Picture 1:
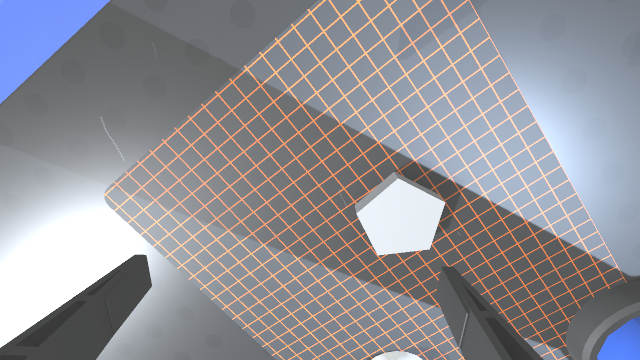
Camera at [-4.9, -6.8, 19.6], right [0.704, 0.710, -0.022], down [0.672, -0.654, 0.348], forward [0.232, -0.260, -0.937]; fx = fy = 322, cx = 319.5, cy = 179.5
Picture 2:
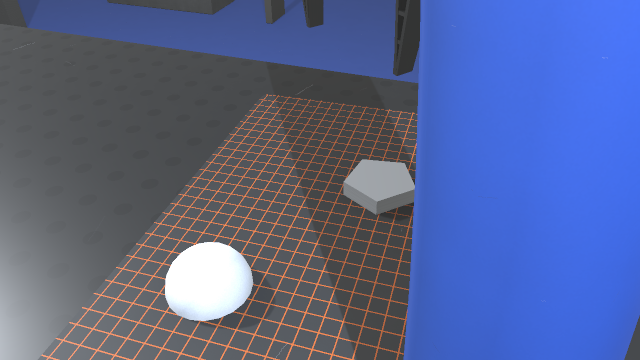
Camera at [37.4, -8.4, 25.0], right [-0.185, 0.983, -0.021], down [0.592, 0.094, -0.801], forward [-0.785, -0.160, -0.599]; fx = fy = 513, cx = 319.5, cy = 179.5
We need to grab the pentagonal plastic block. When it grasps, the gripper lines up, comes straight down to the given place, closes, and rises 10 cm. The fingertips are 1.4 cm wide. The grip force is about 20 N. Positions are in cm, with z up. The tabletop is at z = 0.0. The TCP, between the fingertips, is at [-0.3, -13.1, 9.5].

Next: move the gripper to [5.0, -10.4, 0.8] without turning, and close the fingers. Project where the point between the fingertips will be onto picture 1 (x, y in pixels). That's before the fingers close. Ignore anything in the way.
[394, 217]

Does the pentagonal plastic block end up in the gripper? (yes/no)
yes

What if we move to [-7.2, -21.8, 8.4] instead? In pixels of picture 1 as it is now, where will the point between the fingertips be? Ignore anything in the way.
[40, 281]

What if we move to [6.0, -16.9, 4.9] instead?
[332, 329]
